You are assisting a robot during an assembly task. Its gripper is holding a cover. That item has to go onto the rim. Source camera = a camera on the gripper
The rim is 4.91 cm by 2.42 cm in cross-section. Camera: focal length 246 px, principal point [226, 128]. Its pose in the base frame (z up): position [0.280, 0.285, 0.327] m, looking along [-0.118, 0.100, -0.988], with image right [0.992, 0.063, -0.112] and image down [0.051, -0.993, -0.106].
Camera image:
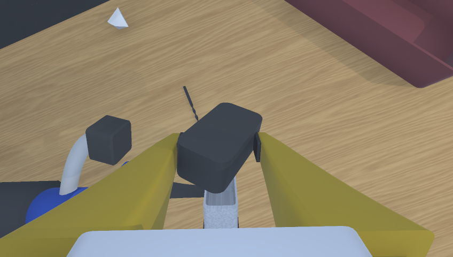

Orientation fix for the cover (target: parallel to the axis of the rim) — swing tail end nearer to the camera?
No

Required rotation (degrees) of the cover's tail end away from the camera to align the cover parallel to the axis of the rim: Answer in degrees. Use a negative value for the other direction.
+11

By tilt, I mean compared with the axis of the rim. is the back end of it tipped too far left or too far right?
right

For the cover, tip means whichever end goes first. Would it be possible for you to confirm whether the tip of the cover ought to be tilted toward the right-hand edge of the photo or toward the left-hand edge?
It ought to be tilted toward the right-hand edge.

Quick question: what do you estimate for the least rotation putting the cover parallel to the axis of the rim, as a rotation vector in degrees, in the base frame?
[-10, -5, 8]

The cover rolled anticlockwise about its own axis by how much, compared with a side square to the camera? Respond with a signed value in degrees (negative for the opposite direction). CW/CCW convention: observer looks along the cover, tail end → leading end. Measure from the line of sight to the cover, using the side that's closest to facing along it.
-22

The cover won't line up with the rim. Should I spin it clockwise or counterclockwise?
Spin it 27° counterclockwise.

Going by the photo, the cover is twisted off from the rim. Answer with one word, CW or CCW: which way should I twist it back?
CCW

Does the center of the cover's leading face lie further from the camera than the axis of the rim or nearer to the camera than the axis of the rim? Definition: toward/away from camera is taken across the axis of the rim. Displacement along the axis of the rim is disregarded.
Nearer

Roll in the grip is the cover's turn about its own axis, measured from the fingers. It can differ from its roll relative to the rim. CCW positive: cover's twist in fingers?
-29°

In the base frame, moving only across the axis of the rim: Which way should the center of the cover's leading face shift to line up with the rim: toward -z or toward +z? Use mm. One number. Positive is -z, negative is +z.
+21

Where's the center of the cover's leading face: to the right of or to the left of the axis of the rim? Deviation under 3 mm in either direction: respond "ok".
ok

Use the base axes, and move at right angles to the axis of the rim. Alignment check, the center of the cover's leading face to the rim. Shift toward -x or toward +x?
-x

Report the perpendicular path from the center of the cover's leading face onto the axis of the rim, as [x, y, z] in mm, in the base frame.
[-3.4, 11.9, -20.6]

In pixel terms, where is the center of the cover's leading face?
[219, 156]

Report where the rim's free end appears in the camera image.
[220, 186]

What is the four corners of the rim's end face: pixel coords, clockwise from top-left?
[206, 168], [234, 168], [238, 208], [202, 208]

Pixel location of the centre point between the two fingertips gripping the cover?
[219, 141]

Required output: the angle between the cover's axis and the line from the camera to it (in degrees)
49°

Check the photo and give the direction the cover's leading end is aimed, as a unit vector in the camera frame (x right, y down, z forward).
[-0.13, 0.81, 0.57]

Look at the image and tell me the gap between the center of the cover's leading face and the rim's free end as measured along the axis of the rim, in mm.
40 mm

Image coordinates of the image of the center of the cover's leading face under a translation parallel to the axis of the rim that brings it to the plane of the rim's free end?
[220, 208]

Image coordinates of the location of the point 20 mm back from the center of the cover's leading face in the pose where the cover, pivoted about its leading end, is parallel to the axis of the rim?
[219, 126]
